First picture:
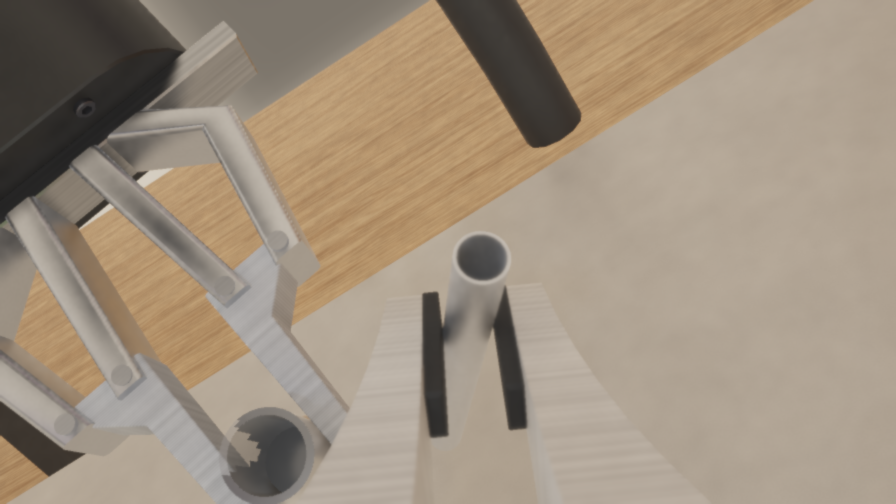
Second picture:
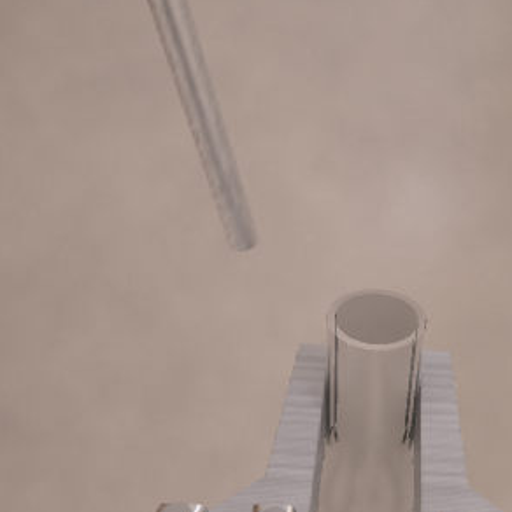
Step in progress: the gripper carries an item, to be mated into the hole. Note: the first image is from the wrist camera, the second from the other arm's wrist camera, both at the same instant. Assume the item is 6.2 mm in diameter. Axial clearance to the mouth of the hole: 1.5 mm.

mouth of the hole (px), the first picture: x=266, y=455
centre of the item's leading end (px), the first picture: x=445, y=434
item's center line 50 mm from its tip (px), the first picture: x=462, y=348
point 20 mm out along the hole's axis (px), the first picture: x=237, y=450
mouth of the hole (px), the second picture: x=376, y=318
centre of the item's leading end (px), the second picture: x=244, y=242
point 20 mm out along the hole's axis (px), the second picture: x=382, y=223
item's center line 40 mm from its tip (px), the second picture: x=181, y=44
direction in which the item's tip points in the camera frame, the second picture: [0.11, 0.73, 0.68]
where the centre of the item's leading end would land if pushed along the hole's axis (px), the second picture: x=244, y=248
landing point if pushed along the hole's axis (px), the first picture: x=445, y=435

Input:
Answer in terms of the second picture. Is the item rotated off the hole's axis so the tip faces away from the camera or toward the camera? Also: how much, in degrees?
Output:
away, 2 degrees

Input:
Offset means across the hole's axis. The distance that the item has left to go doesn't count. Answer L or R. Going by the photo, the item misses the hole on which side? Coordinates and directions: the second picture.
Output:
L

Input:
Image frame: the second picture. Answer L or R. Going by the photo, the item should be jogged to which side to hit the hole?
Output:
R

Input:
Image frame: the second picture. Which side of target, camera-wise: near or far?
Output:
Far.

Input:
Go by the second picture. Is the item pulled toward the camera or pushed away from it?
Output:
pushed

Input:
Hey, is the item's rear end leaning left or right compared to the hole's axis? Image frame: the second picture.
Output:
left
